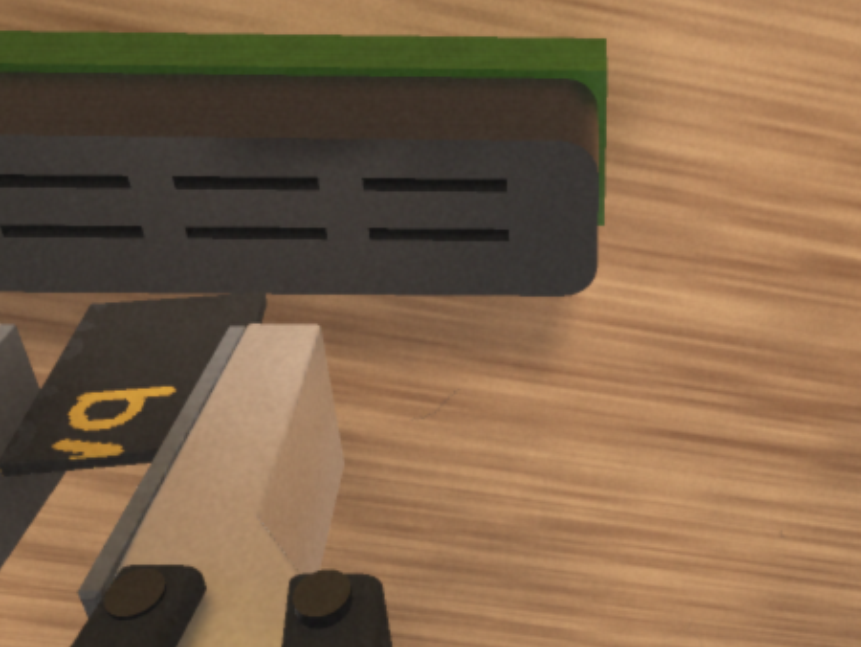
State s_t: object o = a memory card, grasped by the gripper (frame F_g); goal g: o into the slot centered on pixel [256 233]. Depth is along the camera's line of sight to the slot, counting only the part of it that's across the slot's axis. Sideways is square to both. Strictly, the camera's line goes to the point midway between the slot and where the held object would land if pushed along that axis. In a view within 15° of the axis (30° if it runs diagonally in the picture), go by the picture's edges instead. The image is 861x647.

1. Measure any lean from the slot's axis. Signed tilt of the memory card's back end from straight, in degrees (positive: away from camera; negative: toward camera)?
-5°
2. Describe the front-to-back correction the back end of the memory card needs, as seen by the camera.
Leaning away from the camera
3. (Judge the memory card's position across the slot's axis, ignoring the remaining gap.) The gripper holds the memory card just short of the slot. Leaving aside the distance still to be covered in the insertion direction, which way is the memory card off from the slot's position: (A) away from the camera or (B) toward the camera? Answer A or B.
B
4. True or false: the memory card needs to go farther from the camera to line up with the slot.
True
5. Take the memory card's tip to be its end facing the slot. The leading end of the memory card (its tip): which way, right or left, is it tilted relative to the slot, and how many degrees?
Left, 6°
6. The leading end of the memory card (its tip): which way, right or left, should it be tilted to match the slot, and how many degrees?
Right, 6°
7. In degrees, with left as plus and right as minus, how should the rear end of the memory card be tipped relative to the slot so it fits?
+6°
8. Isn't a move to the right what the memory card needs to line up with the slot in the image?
Yes
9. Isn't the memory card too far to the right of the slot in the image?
No
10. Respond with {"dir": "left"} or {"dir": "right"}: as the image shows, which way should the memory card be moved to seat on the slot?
{"dir": "right"}
